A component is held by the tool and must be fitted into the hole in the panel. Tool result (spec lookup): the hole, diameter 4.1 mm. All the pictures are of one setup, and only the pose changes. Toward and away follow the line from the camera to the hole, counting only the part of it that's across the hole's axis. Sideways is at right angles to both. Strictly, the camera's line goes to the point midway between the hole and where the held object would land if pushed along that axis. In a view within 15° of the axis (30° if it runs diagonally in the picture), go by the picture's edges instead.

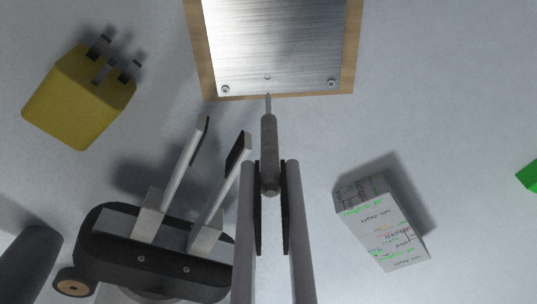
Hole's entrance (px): [267, 76]
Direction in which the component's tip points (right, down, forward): [-0.01, -0.63, 0.78]
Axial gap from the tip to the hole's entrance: 19.5 mm

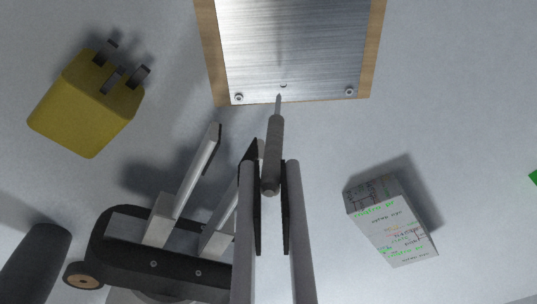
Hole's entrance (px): [283, 84]
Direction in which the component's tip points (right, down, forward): [0.07, -0.62, 0.78]
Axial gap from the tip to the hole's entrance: 8.9 mm

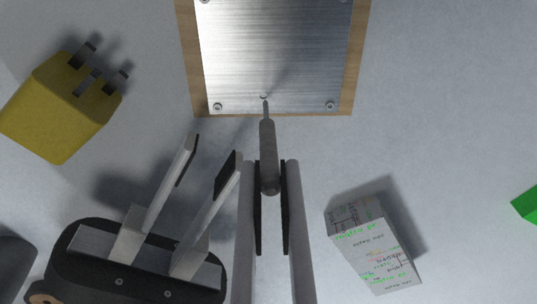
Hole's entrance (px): [263, 95]
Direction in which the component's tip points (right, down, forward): [-0.04, -0.58, 0.82]
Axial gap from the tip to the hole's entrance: 1.6 mm

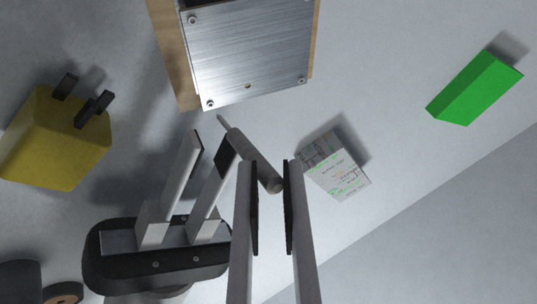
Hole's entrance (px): [247, 85]
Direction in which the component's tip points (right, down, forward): [-0.42, -0.45, 0.79]
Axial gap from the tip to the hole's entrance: 28.8 mm

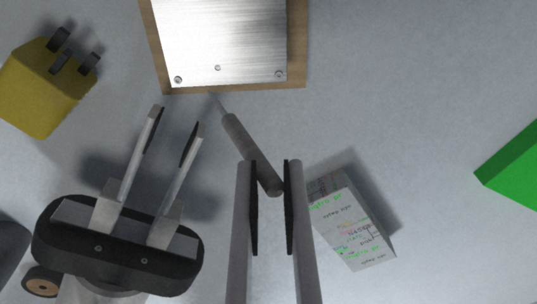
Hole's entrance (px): [217, 67]
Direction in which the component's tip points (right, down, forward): [-0.46, -0.62, 0.64]
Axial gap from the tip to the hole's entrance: 39.3 mm

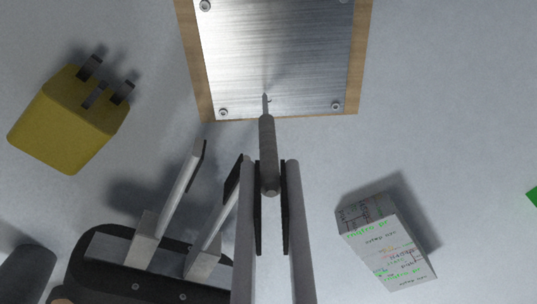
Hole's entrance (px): [268, 99]
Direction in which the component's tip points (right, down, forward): [-0.04, -0.63, 0.78]
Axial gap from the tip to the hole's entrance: 0.8 mm

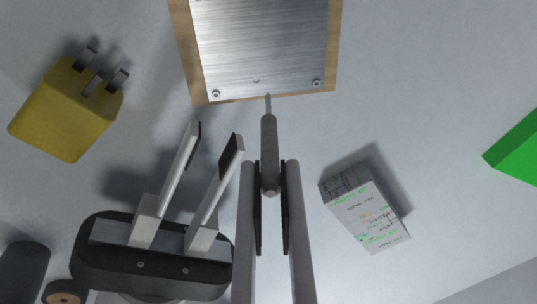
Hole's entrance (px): [256, 79]
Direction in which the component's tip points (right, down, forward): [-0.01, -0.63, 0.78]
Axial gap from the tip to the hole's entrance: 26.2 mm

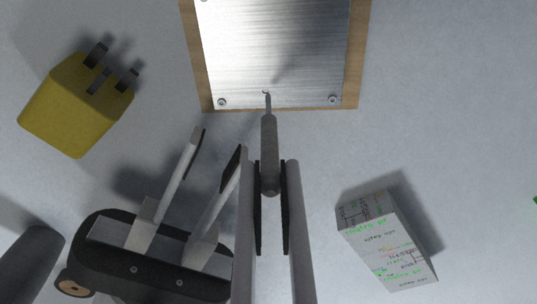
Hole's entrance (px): [265, 90]
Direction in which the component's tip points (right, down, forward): [-0.01, -0.63, 0.78]
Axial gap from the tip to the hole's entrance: 6.2 mm
